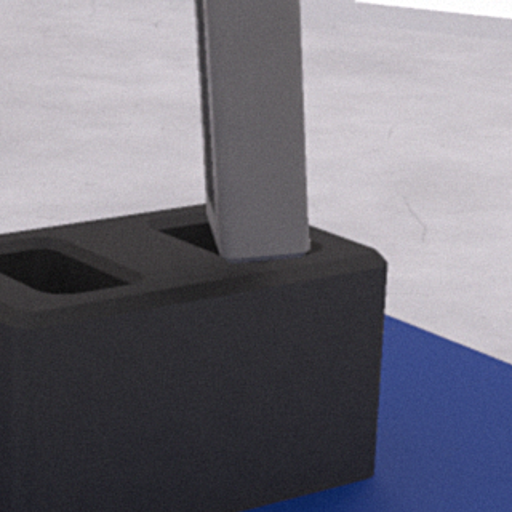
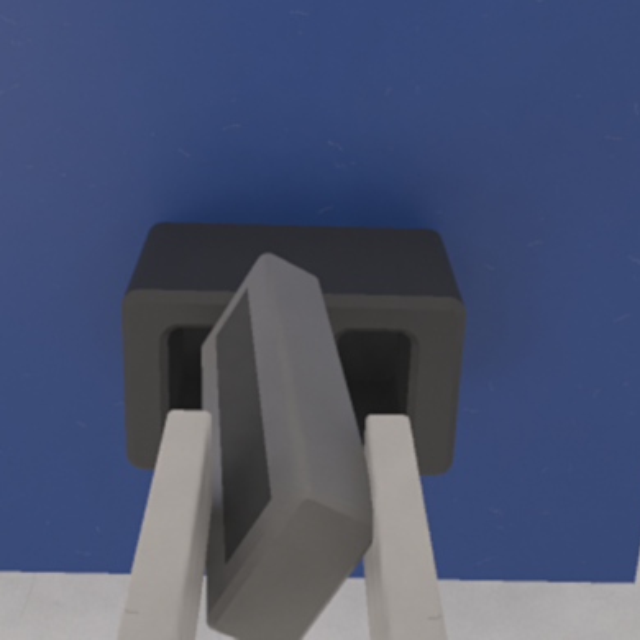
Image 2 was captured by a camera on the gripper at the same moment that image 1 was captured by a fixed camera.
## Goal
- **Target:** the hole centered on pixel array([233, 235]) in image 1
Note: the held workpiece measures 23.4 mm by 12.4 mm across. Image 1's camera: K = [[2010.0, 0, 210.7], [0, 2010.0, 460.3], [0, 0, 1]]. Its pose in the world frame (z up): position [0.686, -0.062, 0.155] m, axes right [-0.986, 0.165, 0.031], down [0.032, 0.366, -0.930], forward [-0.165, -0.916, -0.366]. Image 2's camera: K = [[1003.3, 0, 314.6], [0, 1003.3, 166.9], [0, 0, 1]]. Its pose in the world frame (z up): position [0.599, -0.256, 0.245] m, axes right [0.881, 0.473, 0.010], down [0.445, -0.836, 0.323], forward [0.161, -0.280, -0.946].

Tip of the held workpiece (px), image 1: (256, 236)
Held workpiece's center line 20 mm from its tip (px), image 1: (250, 98)
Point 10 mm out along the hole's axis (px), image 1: (235, 171)
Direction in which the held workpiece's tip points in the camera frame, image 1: [0.06, 0.91, 0.42]
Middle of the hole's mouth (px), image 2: (204, 389)
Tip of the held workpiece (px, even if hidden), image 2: (259, 313)
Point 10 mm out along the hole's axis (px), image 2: (199, 418)
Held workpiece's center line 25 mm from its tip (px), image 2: (269, 386)
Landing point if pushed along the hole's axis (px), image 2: (261, 299)
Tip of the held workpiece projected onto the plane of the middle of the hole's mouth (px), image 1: (255, 276)

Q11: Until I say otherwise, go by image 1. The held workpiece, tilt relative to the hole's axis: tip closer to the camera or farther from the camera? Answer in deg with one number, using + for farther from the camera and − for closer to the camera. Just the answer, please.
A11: 3

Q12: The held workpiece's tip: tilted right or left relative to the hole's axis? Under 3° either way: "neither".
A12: Right

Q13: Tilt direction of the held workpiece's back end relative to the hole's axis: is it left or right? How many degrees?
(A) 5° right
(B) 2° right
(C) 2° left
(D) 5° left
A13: D

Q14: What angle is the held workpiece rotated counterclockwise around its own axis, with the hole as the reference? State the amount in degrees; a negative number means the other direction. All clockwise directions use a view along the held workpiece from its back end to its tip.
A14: -30

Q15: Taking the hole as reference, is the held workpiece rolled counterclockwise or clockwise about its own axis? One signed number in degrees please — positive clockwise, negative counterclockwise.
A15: 30

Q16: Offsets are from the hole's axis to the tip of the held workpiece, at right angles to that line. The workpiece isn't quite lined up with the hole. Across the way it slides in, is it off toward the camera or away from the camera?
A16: toward

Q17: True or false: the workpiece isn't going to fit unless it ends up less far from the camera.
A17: False

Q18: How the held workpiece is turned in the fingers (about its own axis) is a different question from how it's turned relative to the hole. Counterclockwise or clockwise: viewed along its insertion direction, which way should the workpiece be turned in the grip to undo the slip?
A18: It should be turned counterclockwise in the grip.

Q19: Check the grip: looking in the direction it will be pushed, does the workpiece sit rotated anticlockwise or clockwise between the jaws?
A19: It sits rotated clockwise between the jaws.

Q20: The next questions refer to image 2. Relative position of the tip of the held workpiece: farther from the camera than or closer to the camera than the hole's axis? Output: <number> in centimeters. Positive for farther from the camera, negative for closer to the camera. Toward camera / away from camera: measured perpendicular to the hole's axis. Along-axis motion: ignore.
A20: -2.1

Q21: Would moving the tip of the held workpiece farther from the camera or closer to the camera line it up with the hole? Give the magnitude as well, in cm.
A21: 2.1 cm farther
